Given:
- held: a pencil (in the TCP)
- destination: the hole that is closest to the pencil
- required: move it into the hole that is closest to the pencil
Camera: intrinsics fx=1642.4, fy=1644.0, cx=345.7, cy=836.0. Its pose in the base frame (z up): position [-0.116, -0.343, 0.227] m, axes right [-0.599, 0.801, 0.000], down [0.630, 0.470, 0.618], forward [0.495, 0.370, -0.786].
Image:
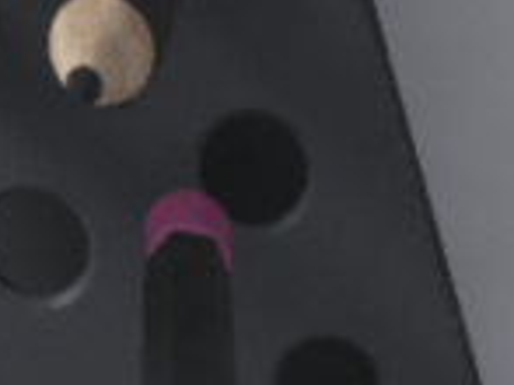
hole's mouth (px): [252, 175]
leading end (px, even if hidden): [187, 227]
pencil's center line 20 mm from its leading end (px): [188, 313]
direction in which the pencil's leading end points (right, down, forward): [-0.07, -0.71, 0.70]
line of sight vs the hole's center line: 17 degrees
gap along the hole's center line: 9.1 mm
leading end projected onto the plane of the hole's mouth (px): [193, 202]
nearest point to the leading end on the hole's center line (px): [248, 200]
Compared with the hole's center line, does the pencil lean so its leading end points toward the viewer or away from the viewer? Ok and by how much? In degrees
6 degrees toward
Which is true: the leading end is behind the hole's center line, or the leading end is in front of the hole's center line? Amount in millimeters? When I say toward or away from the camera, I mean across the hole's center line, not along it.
4.6 mm behind
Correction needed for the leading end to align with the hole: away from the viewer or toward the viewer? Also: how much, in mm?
4.6 mm toward
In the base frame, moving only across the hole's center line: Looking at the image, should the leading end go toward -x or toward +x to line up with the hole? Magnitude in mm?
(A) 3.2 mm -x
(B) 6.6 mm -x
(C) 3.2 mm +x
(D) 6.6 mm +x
B
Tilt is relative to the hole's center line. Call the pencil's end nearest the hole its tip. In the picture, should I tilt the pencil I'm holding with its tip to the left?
No
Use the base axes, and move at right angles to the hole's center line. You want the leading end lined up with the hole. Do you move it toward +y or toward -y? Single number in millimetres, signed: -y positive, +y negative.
-3.8
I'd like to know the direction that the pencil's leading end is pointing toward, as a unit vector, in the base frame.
[-0.05, -0.13, -0.99]
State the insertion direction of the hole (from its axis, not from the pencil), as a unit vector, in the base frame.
[0.00, 0.00, -1.00]
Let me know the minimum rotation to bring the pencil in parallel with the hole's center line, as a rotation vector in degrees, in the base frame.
[8, -3, 0]
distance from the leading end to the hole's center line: 7.6 mm
